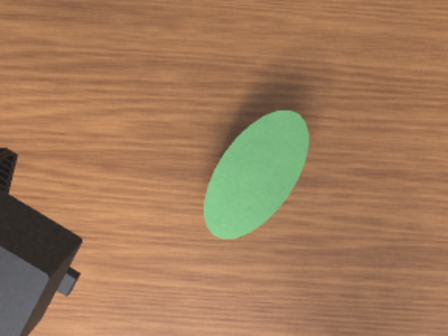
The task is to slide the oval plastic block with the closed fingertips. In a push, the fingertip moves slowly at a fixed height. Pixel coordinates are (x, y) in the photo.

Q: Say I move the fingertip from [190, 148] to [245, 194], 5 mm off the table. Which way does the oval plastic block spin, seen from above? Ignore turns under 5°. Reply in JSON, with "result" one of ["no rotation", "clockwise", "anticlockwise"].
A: {"result": "anticlockwise"}
